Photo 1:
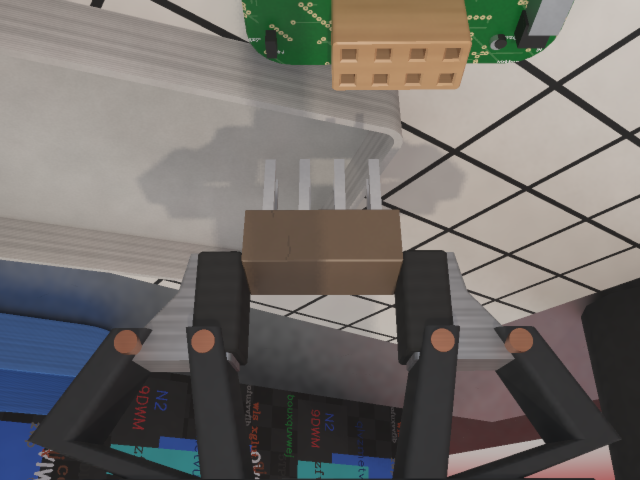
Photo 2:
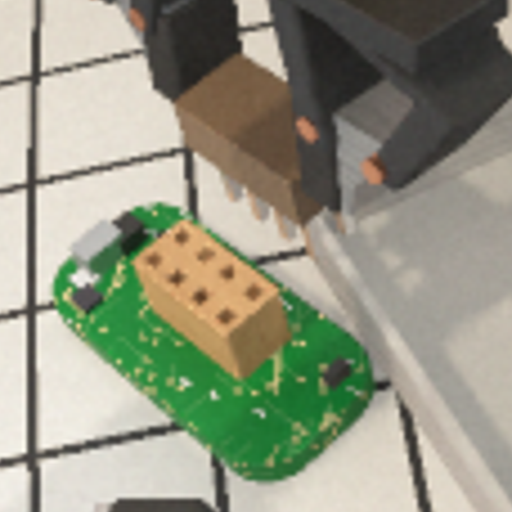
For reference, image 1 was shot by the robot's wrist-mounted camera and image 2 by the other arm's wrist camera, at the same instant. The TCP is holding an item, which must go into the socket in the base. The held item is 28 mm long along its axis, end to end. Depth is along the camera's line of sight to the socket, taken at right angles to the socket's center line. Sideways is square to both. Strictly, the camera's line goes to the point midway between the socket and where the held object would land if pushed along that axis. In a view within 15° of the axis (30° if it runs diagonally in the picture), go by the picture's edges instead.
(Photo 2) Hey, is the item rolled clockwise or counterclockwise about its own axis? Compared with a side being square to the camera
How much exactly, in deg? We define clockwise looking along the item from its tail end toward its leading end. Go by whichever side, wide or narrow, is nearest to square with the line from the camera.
Counterclockwise, 31°
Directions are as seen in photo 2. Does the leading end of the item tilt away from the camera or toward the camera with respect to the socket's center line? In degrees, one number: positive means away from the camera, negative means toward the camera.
1
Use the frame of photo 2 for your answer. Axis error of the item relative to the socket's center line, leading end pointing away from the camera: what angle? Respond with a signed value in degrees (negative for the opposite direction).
1
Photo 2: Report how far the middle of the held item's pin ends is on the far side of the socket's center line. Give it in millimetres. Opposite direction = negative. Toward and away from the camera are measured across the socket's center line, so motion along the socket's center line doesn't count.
-9.7
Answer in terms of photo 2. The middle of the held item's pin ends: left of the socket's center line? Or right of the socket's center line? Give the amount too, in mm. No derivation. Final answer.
Right, 20.5 mm
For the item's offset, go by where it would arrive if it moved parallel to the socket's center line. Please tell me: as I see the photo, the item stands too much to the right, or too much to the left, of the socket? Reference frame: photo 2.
Too much to the right
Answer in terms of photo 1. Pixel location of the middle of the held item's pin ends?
(322, 172)
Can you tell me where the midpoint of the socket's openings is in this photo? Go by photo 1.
(398, 68)
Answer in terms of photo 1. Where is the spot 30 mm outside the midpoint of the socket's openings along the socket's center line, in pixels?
(408, 172)
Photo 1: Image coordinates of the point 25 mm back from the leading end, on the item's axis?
(322, 264)
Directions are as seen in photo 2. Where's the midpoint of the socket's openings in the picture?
(203, 273)
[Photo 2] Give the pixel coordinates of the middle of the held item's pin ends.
(290, 213)
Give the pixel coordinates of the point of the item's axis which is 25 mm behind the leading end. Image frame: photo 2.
(266, 126)
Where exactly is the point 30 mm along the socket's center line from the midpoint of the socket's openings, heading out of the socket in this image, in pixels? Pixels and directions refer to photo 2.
(171, 178)
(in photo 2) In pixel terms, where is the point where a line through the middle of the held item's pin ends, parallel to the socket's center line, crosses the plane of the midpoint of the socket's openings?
(307, 278)
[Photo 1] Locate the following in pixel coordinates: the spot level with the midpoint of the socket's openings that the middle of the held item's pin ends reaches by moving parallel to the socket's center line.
(321, 106)
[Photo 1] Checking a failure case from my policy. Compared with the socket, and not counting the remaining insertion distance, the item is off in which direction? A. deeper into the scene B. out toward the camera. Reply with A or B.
A
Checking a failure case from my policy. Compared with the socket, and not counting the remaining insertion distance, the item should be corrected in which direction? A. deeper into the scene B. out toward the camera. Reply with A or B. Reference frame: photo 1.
B
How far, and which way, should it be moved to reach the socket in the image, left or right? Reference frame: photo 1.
19.5 mm right
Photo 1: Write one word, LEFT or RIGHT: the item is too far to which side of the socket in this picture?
LEFT
